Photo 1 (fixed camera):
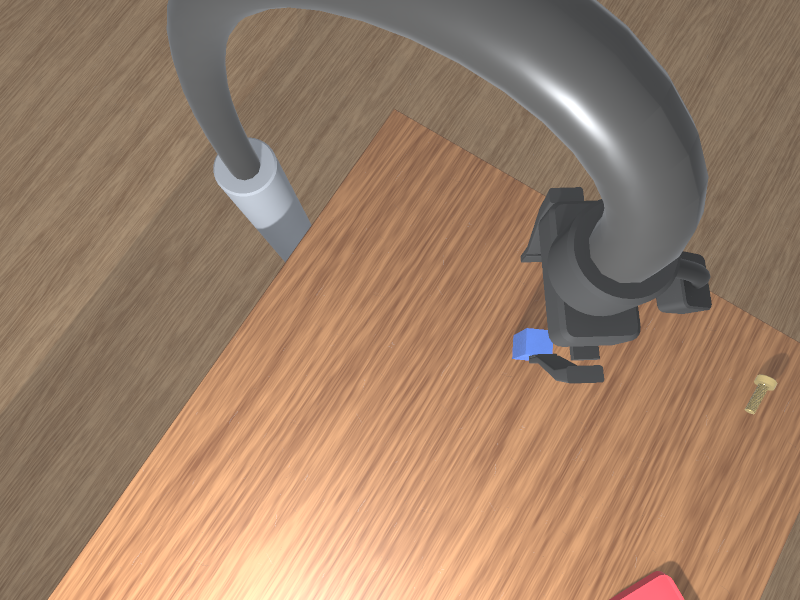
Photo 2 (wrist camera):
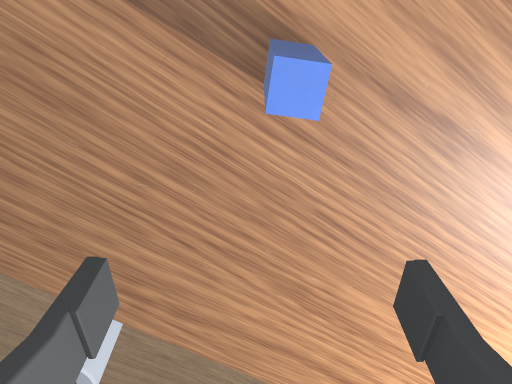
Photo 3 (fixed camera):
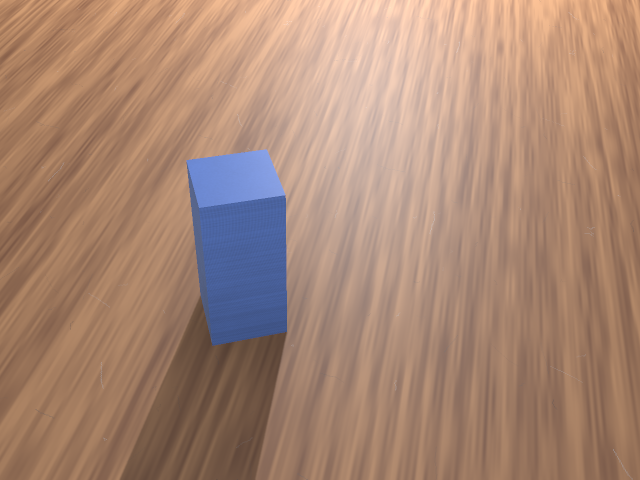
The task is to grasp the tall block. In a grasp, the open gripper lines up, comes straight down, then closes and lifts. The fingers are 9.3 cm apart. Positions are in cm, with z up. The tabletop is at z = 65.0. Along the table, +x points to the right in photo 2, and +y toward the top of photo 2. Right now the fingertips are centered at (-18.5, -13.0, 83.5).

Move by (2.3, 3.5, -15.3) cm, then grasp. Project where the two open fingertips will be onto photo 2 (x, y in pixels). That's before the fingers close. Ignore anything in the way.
(221, 71) and (363, 72)

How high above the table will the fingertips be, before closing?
3.3 cm

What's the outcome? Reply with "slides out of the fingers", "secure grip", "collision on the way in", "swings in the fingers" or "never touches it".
secure grip
